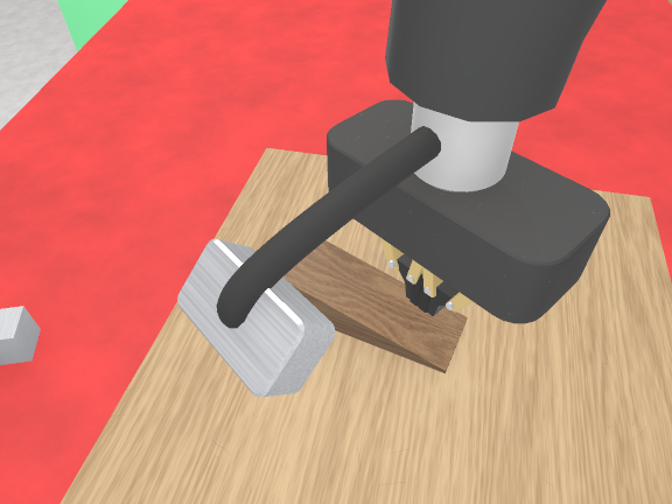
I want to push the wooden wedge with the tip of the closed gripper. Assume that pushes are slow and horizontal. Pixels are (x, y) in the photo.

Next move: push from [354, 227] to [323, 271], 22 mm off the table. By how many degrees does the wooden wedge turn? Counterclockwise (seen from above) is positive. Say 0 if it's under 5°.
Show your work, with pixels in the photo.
In the photo, it goes mostly down.
The center of mass is at [350, 295]. Projected to the push's height, it's at [350, 284].
The push's line passes left of the center of mass.
Pushing down, left of the center of mass, turns it counterclockwise.
Answer: 26
